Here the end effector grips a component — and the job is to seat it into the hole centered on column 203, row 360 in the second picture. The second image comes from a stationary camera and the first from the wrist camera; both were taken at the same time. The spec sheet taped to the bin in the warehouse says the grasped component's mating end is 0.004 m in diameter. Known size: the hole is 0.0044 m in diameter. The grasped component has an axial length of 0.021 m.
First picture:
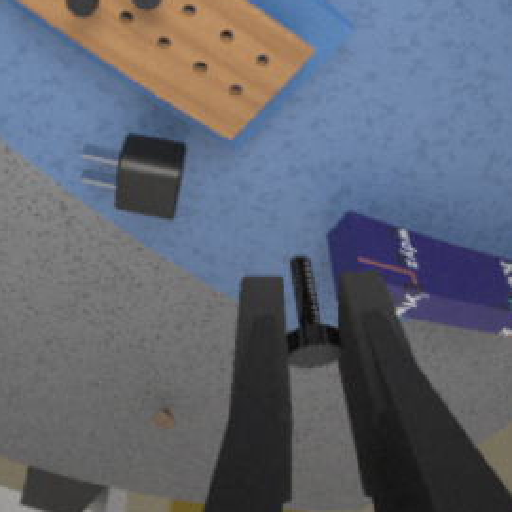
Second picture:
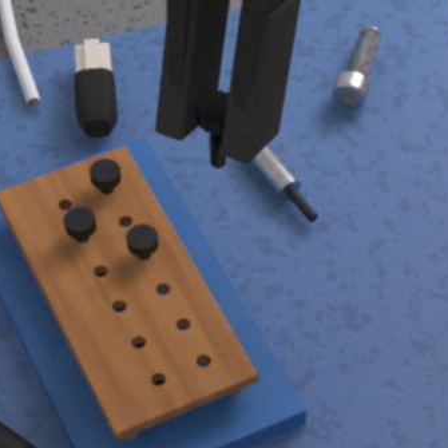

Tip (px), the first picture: (299, 260)
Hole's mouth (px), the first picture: (262, 60)
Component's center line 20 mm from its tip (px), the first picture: (314, 353)
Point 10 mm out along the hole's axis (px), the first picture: (263, 77)
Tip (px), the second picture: (218, 161)
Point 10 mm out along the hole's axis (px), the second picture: (202, 341)
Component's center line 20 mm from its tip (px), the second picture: (216, 108)
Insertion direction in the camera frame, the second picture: [-0.02, 0.52, 0.86]
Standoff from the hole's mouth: 85 mm
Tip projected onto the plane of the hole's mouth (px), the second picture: (226, 356)
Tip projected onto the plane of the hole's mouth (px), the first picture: (279, 48)

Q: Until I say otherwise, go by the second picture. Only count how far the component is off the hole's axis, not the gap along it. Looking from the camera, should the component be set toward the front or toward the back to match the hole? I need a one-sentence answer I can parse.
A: It should be set toward the front.

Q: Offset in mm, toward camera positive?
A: -1 mm

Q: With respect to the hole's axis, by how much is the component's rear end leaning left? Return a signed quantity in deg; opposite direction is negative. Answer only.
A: -1

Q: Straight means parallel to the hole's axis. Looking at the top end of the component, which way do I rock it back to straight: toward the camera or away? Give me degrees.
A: Away from the camera, 5°

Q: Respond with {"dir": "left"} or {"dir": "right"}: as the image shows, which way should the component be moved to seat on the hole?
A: {"dir": "left"}

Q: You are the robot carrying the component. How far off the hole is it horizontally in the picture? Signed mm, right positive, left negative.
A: +7 mm
